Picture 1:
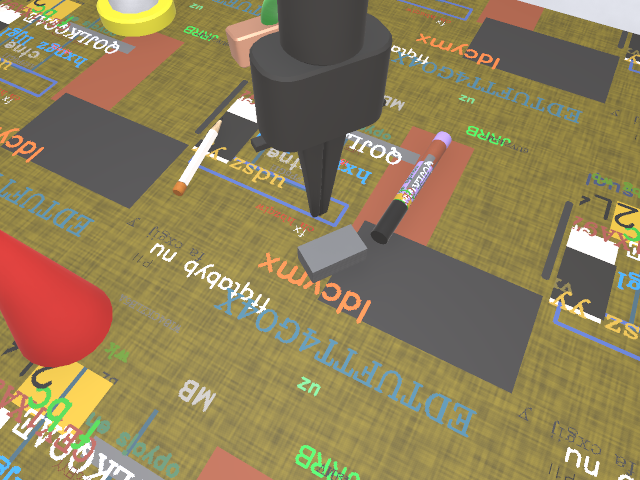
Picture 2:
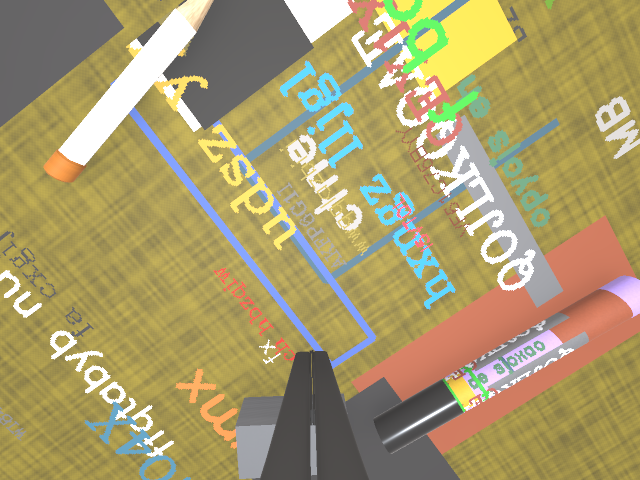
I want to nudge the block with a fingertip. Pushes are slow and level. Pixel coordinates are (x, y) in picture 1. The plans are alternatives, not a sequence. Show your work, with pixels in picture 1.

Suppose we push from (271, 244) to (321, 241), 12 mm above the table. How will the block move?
Center of mass: (332, 253)
Looking along the push, its line passes 11 mm left of the center of mass.
The fingertip meets that side 67° from head-on, so it slides along it, and the force ends up near the center of mass.
Answer: It slides along with almost no turn.

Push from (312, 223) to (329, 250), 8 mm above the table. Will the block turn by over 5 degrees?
Center of mass: (332, 253)
The line of the push goes through the center of mass.
That leaves almost no lever to turn it.
Answer: No.

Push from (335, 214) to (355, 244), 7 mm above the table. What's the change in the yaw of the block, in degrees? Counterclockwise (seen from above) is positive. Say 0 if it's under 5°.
Center of mass: (332, 253)
Looking along the push, its line passes 22 mm left of the center of mass.
Pushing on the left turns it clockwise.
Answer: -29

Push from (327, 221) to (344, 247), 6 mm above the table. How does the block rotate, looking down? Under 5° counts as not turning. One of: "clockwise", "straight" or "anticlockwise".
Center of mass: (332, 253)
Looking along the push, its line passes 13 mm left of the center of mass.
Pushing on the left turns it clockwise.
Answer: clockwise

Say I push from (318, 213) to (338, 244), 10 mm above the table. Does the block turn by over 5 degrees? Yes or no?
Center of mass: (332, 253)
Looking along the push, its line passes 9 mm left of the center of mass.
Pushing on the left turns it clockwise.
Answer: Yes

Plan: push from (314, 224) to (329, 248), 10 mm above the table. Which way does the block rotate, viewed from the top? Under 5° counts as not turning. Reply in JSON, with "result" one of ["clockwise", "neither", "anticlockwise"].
Center of mass: (332, 253)
The line of the push goes through the center of mass.
That leaves almost no lever to turn it.
Answer: {"result": "neither"}
